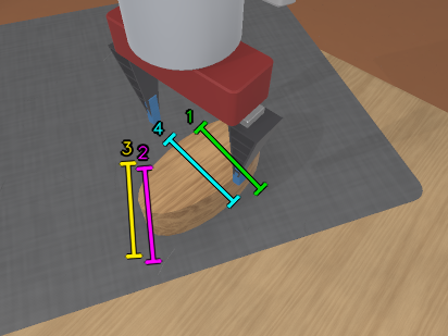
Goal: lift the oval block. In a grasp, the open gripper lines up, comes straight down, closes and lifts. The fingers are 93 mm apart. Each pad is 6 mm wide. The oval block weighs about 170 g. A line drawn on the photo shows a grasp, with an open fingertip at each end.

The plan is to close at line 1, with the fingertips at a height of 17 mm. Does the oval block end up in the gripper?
Yes.
